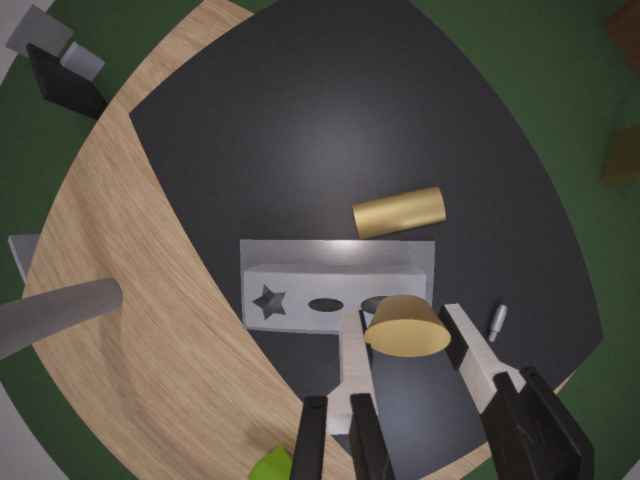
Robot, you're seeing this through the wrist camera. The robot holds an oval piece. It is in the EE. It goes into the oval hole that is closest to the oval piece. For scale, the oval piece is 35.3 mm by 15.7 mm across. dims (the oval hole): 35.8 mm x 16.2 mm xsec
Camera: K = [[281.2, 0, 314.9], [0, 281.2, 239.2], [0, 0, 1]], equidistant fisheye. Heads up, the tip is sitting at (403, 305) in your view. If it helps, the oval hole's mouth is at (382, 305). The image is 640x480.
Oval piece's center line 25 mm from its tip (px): (404, 311)
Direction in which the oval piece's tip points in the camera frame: [0.29, 0.08, 0.95]
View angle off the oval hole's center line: 17°

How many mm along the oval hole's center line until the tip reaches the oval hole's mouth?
Can't tell exactly from this far: roughly 8 to 32 mm. A closer look would settle it.
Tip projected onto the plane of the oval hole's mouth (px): (397, 296)
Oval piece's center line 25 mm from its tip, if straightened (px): (411, 315)

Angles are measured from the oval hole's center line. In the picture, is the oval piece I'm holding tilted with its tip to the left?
No

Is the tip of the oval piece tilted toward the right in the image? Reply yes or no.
yes

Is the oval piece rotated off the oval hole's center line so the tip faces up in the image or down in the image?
Down

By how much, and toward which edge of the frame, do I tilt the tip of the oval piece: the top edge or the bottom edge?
6° toward the top edge

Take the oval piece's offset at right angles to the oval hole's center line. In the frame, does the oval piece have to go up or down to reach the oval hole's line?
It has to go down in the frame.

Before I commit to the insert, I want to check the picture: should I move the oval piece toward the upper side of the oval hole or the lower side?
Move it toward the lower side in the picture.
